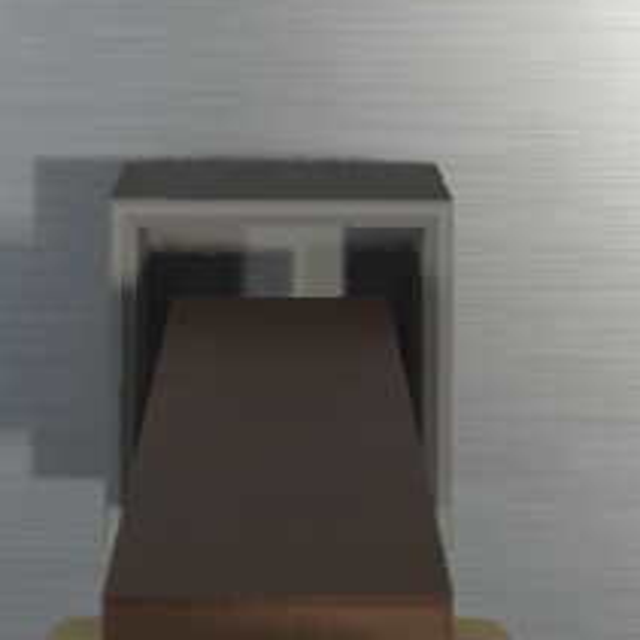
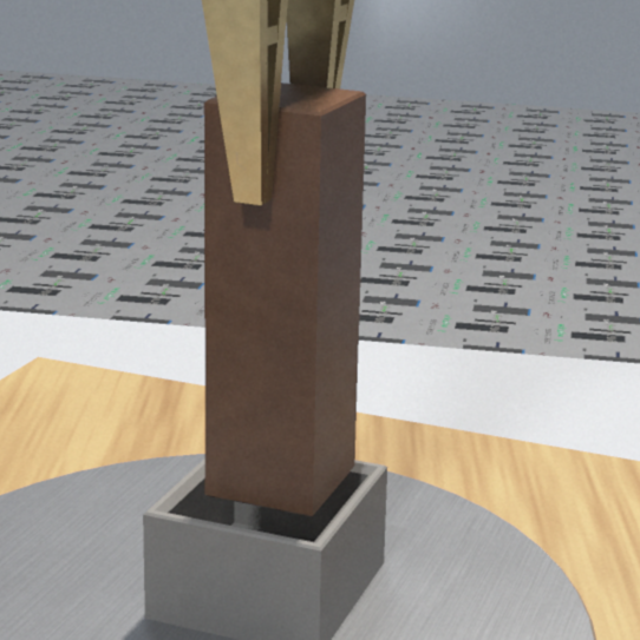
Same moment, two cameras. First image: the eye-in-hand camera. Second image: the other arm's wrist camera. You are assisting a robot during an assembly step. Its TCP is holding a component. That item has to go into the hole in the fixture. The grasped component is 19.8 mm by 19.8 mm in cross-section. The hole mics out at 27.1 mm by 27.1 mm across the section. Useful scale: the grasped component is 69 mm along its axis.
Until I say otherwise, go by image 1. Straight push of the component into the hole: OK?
Yes. It's lined up and straight, so guide it straight in.

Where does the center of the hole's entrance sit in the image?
(279, 376)

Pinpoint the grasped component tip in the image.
(279, 404)

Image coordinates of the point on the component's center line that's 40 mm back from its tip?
(278, 573)

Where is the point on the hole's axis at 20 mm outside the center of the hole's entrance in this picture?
(279, 445)

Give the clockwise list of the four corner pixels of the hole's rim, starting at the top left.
(136, 229), (424, 229), (424, 524), (132, 524)

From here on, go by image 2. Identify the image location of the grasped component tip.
(282, 482)

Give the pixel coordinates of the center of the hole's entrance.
(270, 487)

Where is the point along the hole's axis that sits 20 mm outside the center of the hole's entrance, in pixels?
(271, 383)

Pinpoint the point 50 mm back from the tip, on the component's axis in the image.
(285, 210)

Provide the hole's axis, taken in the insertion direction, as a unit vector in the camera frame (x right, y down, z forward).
[-0.05, 0.96, 0.28]

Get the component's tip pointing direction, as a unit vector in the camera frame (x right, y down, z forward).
[-0.05, 0.96, 0.28]

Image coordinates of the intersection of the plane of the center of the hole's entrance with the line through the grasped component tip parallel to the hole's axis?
(281, 489)

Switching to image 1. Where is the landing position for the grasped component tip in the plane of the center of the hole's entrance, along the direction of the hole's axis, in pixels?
(279, 399)

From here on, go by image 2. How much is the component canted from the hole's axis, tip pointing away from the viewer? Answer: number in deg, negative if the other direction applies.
0
